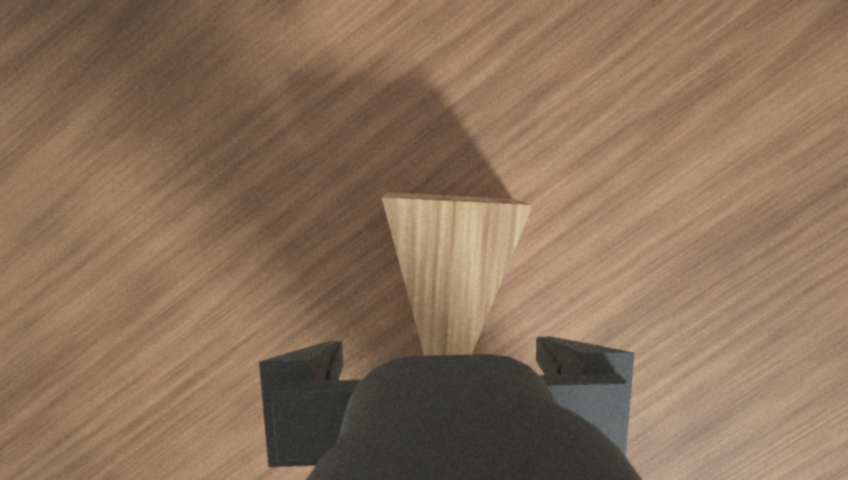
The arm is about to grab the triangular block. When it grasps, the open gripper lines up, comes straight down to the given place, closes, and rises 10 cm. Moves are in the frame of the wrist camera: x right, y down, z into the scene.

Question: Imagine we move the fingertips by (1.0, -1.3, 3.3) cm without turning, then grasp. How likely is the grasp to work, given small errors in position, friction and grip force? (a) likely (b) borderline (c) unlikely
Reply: c

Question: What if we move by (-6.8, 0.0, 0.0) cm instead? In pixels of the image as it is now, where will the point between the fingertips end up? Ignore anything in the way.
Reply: (273, 350)

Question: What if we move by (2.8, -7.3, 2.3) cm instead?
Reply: (498, 181)

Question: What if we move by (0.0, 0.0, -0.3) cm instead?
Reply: (440, 352)

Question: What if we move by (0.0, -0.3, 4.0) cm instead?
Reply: (436, 322)
